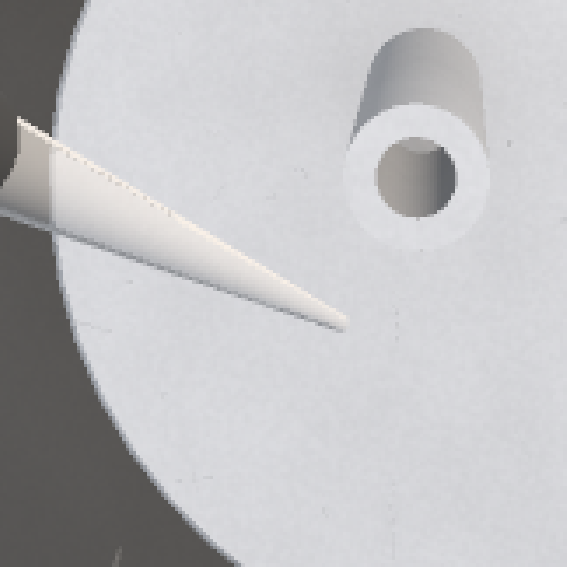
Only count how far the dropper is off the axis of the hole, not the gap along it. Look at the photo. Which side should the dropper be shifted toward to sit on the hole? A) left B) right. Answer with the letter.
B
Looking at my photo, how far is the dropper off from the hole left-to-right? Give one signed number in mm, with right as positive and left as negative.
-4 mm
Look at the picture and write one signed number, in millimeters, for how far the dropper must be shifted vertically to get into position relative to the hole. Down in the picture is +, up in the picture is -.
-1 mm
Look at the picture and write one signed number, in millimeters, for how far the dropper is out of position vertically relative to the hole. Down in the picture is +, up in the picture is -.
+1 mm
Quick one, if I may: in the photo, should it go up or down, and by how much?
Up, 1 mm
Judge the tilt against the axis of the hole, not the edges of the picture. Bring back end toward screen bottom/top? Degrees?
Toward screen bottom, 18.3°
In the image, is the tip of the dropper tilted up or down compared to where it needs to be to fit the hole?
down
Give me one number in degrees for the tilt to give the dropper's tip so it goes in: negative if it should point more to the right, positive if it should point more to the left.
+21.0°
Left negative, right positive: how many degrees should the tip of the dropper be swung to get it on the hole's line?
-21.0°
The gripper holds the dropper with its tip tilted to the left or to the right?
The tip is tilted to the right.
